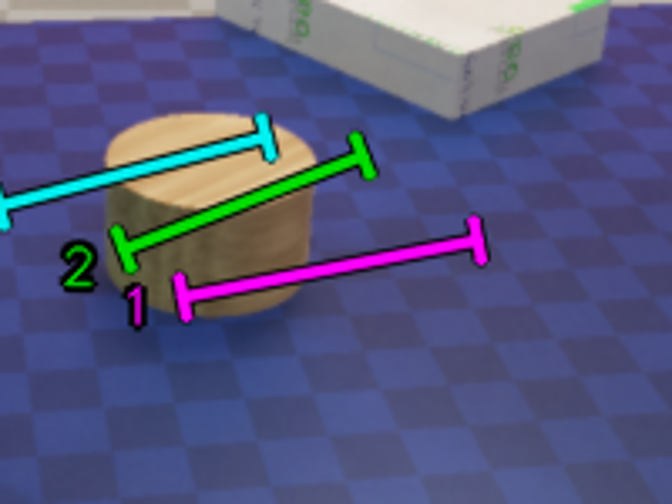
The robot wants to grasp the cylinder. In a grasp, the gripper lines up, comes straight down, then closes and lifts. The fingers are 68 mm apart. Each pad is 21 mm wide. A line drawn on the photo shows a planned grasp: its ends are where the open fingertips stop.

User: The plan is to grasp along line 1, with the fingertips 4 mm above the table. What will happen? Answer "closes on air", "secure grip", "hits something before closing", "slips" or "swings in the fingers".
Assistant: hits something before closing
